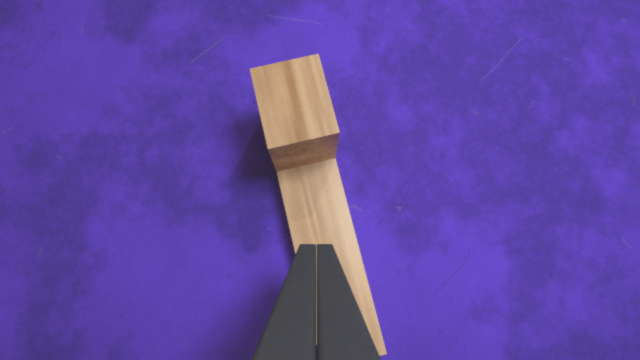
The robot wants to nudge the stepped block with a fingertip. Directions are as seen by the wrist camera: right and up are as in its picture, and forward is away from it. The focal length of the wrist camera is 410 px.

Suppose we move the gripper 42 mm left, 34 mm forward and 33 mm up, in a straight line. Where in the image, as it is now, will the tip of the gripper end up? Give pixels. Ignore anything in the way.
(232, 175)

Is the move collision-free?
Yes.

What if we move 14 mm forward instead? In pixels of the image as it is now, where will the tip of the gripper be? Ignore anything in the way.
(316, 248)

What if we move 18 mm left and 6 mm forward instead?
(274, 251)

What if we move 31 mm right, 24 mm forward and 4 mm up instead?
(382, 235)

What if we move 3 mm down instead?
(316, 260)

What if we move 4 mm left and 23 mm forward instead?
(308, 244)

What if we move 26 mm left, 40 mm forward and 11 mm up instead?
(265, 217)
